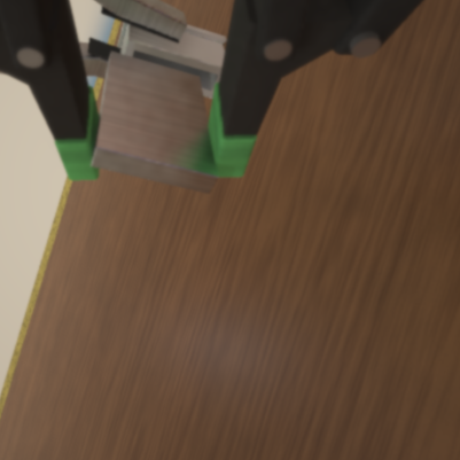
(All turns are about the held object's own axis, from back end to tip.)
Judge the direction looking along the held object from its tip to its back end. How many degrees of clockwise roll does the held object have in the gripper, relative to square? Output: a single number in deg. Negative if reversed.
-19
